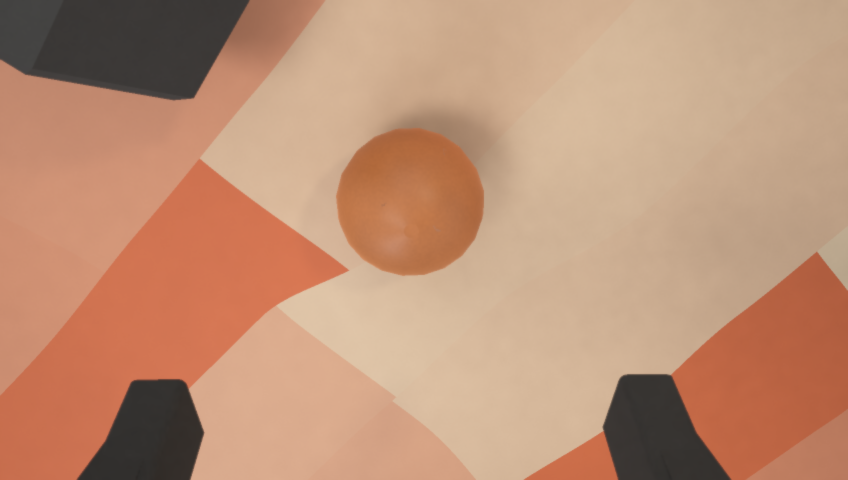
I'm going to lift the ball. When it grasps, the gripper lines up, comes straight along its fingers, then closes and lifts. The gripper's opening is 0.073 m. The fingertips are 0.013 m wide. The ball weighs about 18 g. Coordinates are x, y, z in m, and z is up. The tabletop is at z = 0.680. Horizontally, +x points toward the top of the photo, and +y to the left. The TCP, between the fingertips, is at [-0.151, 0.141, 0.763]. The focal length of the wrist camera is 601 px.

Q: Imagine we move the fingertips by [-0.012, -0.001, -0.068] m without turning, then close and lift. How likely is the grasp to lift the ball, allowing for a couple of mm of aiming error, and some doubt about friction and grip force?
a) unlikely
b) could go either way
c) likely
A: a

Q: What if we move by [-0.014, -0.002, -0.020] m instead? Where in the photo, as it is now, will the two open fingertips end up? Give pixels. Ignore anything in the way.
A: [245, 398] and [581, 394]

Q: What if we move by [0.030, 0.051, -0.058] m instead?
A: [41, 153] and [345, 153]

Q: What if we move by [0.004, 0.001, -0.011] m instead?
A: [207, 351] and [589, 347]

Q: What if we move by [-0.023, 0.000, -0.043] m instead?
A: [263, 368] and [546, 365]

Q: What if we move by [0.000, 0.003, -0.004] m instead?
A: [185, 392] and [585, 387]

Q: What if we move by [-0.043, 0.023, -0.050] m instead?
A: [193, 415] and [455, 412]

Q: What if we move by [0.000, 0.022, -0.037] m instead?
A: [149, 304] and [466, 302]
